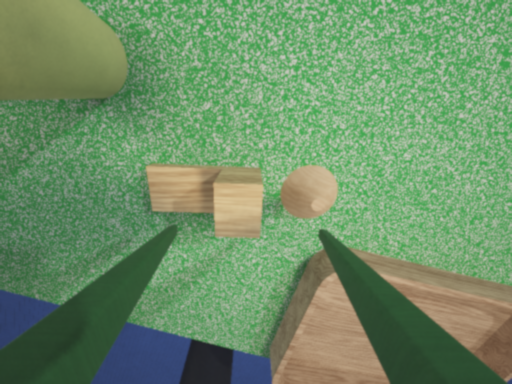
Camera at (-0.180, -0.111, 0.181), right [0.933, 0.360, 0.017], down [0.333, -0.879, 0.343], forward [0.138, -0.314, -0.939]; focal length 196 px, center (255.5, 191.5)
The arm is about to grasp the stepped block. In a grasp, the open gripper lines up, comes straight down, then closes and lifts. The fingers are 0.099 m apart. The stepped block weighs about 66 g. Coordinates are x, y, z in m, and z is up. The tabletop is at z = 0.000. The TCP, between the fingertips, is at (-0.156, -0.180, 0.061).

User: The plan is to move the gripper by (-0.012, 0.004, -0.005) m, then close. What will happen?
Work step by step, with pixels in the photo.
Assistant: Open fingertips: (164, 214) and (303, 218)
Their height above the table: 0.056 m
Way in: clear.
Between the pads: nothing. They close 0.003 m short of it.
Answer: The fingers miss it, and close on air.

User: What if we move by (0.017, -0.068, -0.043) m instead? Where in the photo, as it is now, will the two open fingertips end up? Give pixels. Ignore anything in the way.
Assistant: (193, 267) and (289, 269)
